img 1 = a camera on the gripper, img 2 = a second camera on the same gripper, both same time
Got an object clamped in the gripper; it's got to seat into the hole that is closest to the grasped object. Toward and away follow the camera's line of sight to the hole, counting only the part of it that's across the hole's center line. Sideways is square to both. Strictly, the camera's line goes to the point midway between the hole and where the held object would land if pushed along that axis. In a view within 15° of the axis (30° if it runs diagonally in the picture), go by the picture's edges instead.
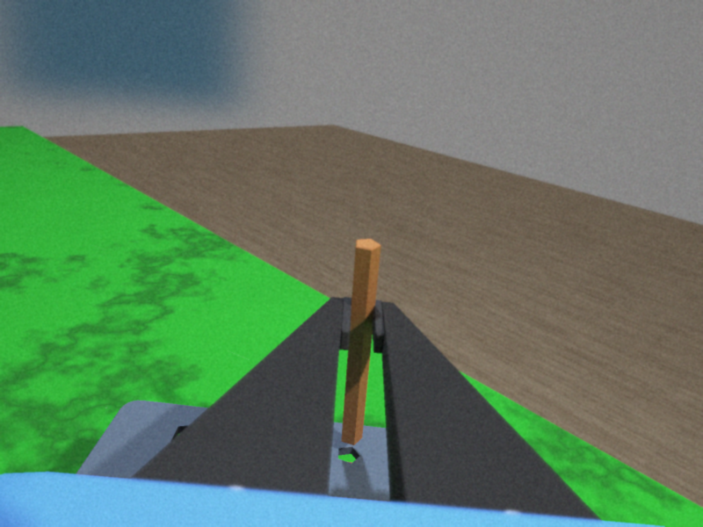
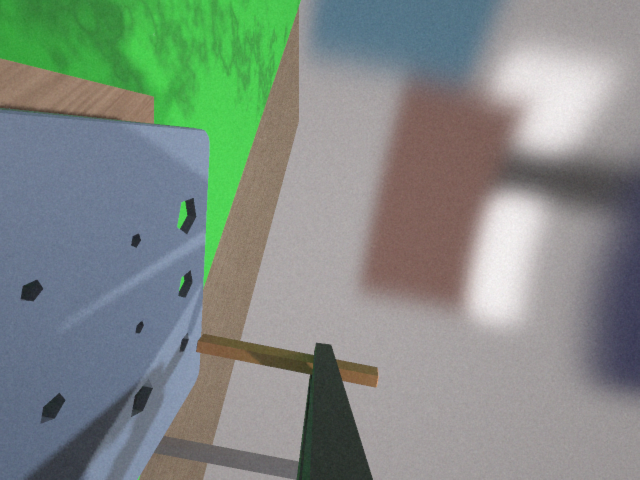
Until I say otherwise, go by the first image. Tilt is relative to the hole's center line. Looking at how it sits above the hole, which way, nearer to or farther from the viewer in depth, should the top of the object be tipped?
Away from the viewer
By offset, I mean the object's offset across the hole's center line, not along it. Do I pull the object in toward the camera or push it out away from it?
Pull it in toward the camera, 1.6 mm.
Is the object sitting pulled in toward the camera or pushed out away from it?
Pushed out away from the camera, 1.6 mm.
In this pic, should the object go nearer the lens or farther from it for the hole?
Nearer
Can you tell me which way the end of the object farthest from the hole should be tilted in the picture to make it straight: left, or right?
Right
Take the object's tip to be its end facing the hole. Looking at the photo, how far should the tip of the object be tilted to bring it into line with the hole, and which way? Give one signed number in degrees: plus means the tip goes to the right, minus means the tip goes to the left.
-2°
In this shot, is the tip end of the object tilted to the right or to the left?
It's tilted to the right.
